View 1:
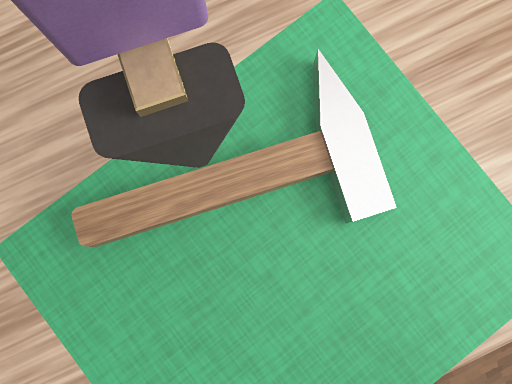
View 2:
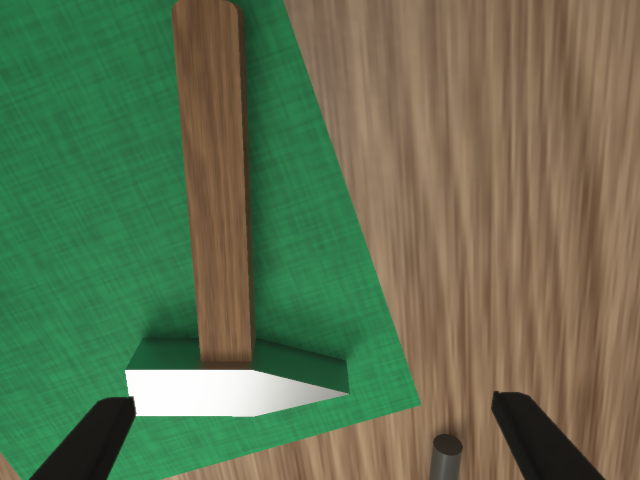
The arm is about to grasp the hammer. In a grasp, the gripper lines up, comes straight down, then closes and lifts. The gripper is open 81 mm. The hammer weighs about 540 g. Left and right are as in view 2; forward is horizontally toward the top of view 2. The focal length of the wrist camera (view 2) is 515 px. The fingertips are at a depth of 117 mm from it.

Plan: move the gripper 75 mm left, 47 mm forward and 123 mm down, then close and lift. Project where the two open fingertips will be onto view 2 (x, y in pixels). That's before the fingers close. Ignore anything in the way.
(30, 113) and (227, 111)

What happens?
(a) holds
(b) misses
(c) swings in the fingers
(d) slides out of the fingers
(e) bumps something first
e
